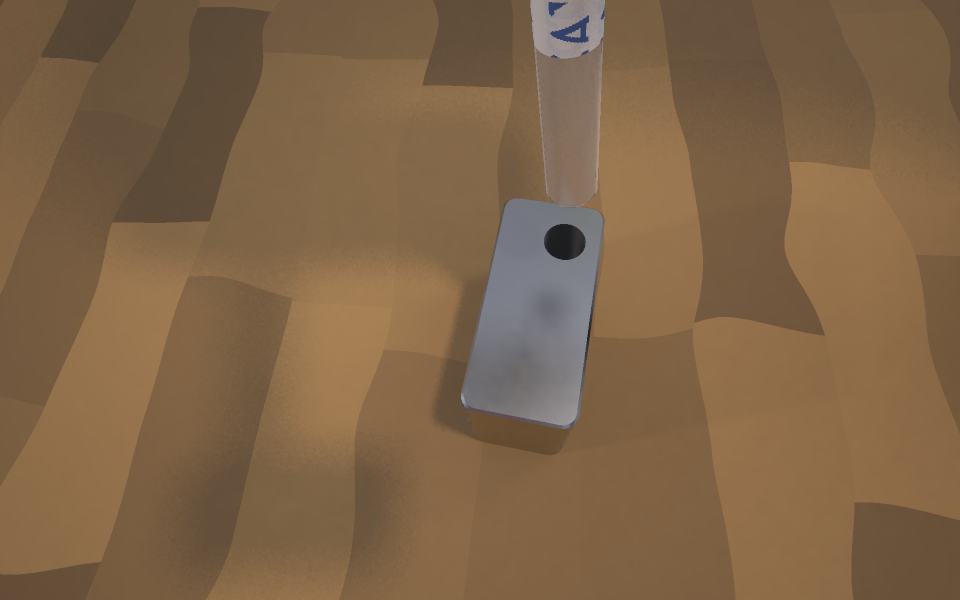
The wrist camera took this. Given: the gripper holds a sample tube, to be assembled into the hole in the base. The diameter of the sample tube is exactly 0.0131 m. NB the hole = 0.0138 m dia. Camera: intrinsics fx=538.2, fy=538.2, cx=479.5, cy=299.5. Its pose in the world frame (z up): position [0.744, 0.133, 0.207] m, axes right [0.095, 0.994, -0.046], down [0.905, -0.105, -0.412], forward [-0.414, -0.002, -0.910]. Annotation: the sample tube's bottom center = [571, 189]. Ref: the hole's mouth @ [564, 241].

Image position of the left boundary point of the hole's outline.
[544, 238]

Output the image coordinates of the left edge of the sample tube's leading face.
[549, 188]

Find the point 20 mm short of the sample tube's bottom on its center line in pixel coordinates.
[570, 131]

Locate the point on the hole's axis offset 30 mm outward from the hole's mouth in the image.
[575, 186]

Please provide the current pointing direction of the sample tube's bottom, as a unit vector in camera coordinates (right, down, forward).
[0.16, 0.49, 0.85]

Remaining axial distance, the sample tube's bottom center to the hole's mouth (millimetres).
38.6 mm

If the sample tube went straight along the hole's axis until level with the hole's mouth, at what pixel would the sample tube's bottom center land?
[558, 260]

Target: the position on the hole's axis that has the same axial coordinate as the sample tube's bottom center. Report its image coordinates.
[578, 167]

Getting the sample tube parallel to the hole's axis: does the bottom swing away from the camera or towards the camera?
Away

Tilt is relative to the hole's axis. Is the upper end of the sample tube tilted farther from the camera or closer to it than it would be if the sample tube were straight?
farther

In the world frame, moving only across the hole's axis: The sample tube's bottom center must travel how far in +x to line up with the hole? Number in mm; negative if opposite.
-6.9

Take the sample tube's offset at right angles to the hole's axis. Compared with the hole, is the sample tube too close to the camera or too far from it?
Too close

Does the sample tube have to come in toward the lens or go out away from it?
out

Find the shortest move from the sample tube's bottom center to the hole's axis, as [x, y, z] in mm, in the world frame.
[-6.9, 3.1, 0.0]

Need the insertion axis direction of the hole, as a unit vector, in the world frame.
[0.00, 0.00, -1.00]

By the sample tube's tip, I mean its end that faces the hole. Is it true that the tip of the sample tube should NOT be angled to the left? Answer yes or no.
no

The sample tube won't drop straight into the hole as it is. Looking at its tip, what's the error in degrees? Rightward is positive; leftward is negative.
+8°
